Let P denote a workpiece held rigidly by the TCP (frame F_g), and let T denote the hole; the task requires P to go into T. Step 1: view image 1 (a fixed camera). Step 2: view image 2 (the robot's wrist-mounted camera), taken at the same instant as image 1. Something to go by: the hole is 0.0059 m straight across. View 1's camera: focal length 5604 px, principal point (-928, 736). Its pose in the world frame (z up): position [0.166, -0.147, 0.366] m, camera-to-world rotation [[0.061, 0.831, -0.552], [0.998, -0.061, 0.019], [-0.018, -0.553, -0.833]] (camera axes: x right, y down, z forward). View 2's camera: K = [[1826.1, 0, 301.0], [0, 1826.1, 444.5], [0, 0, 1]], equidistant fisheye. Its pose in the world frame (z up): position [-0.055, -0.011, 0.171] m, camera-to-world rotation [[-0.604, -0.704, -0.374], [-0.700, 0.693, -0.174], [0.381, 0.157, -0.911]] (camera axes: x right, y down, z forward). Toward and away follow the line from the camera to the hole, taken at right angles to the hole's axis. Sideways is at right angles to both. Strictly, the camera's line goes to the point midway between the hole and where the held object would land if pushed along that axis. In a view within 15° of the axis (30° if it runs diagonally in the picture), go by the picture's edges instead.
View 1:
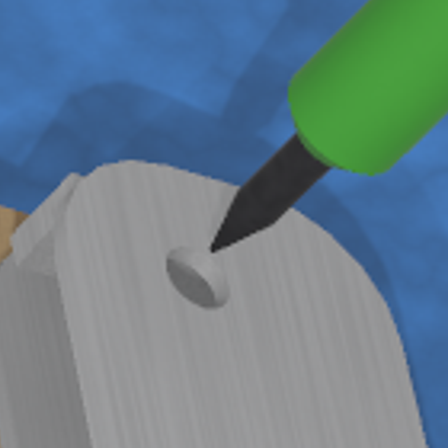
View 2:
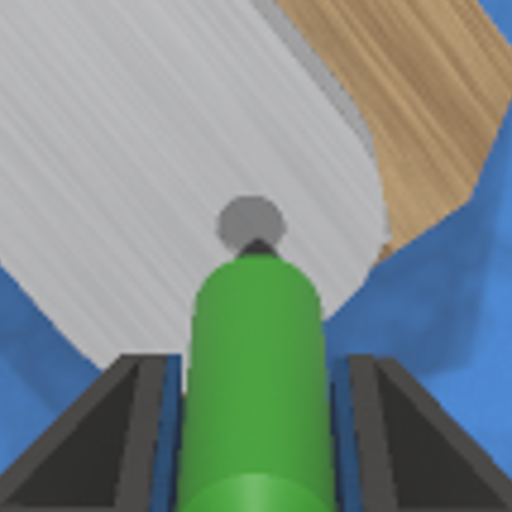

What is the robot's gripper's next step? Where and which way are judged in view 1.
It's lined up and straight, so guide it straight in.
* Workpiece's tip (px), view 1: (212, 249)
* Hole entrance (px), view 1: (197, 277)
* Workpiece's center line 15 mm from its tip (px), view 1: (329, 134)
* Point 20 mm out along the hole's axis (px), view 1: (353, 124)
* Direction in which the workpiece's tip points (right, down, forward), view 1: [-0.44, 0.52, 0.73]
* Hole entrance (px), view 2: (250, 226)
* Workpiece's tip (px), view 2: (258, 239)
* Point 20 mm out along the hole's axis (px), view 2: (248, 316)
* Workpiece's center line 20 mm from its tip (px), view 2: (257, 332)
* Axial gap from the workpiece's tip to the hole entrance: 3 mm
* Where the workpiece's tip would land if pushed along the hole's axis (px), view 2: (258, 228)
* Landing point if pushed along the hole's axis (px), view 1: (191, 271)
